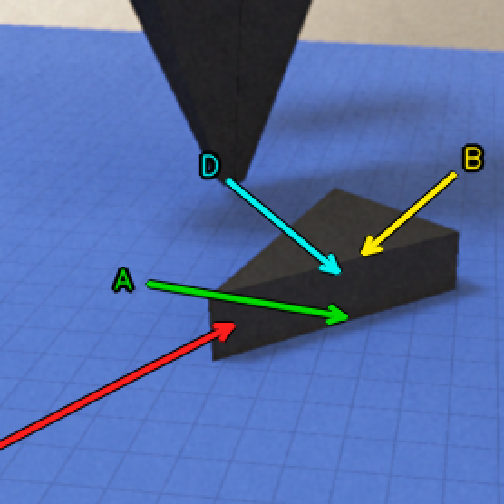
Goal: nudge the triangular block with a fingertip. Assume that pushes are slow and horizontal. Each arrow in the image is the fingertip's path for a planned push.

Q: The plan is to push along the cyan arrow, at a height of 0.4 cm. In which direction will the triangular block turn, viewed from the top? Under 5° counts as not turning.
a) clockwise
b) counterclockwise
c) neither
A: a
